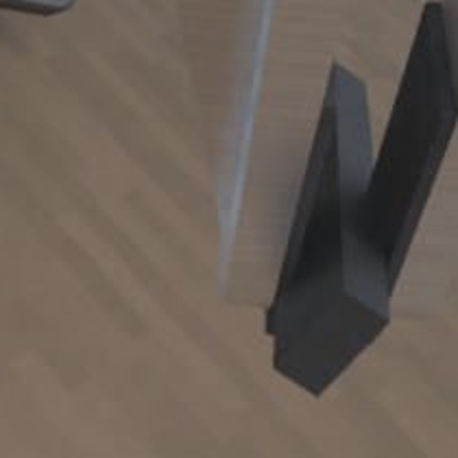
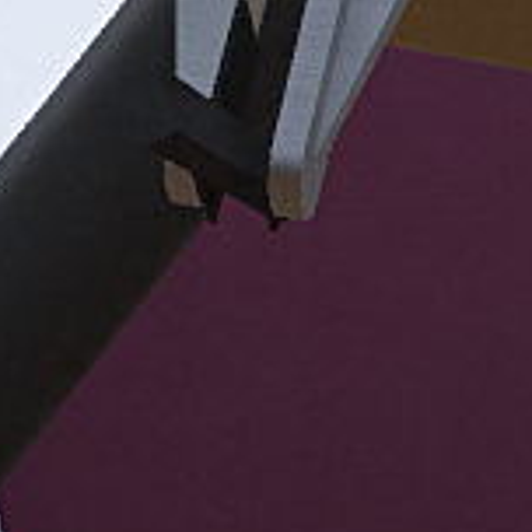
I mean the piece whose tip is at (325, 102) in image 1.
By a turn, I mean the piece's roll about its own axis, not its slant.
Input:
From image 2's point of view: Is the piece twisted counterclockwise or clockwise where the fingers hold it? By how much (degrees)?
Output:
29° counterclockwise
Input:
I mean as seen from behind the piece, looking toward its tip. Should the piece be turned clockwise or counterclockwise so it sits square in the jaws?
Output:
Counterclockwise
